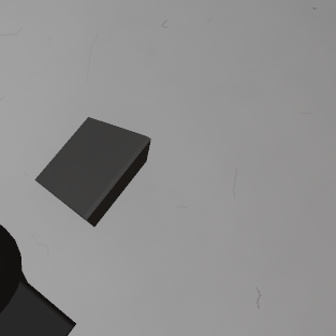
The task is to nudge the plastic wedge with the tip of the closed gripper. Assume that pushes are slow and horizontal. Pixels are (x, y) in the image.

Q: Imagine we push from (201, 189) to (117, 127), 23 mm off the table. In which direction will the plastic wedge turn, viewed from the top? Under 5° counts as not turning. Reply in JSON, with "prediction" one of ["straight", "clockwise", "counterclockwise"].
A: {"prediction": "counterclockwise"}
